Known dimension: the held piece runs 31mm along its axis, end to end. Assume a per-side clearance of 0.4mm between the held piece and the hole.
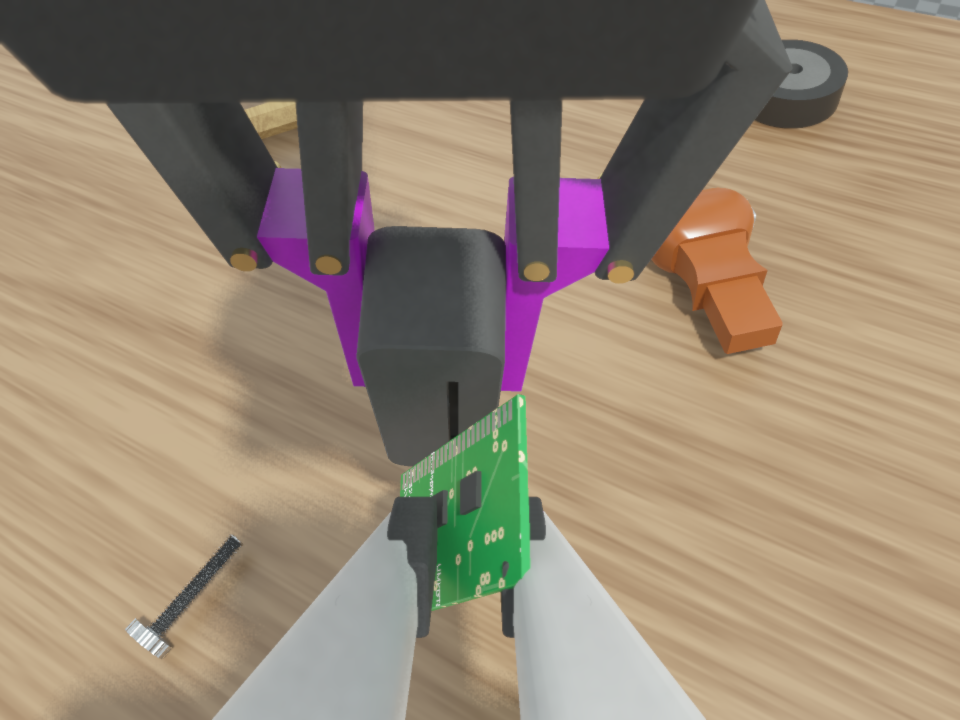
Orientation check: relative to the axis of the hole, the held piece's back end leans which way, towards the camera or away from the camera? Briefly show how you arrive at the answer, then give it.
Leading end at (454,440)
30 mm back along its center line: (452,598)
If it were straight, that would be at (448,599)
The difference has a component of 0.7 px towards the camera
At about 0.57 px/mm, that's 0.7 / 0.57 = 1.2 mm
Its back end leans asin(1.2 / 30) = 2° that way, so its leading end points away from the camera
Answer: towards
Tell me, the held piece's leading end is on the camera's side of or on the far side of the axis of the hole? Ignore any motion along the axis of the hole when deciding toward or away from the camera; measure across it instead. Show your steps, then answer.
Leading end at (454,440), hole at (453,425)
Gap along the axis ≈ 8.9 mm
Pushed straight in, it lands at (456,397)
Its miss has a component of 27.9 px towards the camera
Scale that way ≈ 1.55 px/mm
Offset = 27.9 / 1.55 = 18.0 mm
Answer: camera's side
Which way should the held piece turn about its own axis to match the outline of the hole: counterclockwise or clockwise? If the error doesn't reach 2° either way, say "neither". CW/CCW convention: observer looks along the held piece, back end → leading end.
counterclockwise
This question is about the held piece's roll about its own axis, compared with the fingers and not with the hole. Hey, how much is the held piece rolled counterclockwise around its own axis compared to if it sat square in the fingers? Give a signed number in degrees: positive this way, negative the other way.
-27
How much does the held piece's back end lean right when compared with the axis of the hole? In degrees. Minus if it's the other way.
1
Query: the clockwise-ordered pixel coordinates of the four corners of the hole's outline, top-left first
(446,381), (458,381), (458,458), (449,457)
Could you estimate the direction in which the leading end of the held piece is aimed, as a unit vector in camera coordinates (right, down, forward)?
[0.00, -0.90, 0.43]
